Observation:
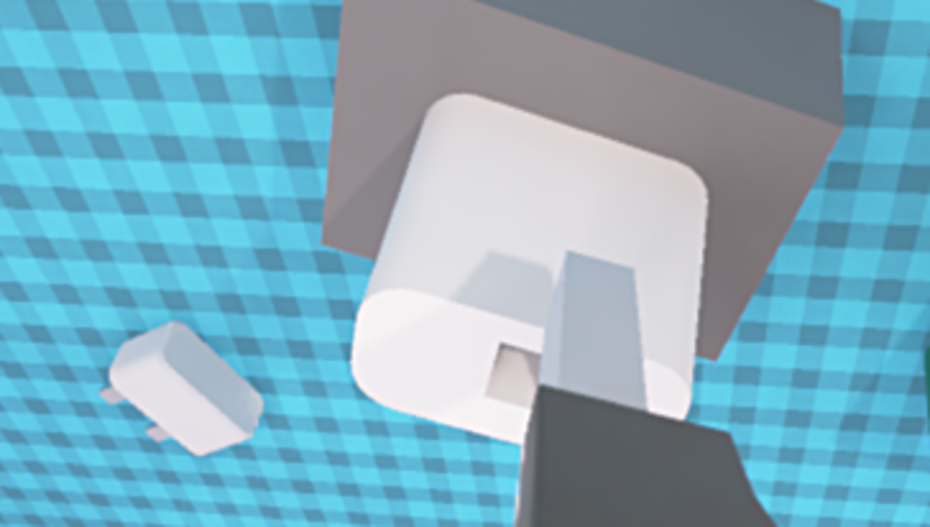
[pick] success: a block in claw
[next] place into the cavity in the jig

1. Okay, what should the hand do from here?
Tilt the block's back end 3° to the left and 22° away from the viewer, pivoting on its tip. Move the block 9.2 mm to the left and 32.7 mm away from the viewer. Then push it straight in.
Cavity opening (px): (523, 378)
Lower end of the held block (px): (588, 300)
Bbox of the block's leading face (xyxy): [543, 248, 634, 349]
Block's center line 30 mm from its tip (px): (587, 373)
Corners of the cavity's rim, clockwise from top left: (499, 341), (565, 360), (544, 414), (483, 396)
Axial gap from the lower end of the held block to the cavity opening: 10.2 mm
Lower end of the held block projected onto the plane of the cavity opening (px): (594, 261)
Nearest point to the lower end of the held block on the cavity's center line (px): (515, 416)
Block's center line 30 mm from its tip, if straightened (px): (566, 430)
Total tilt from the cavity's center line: 22°
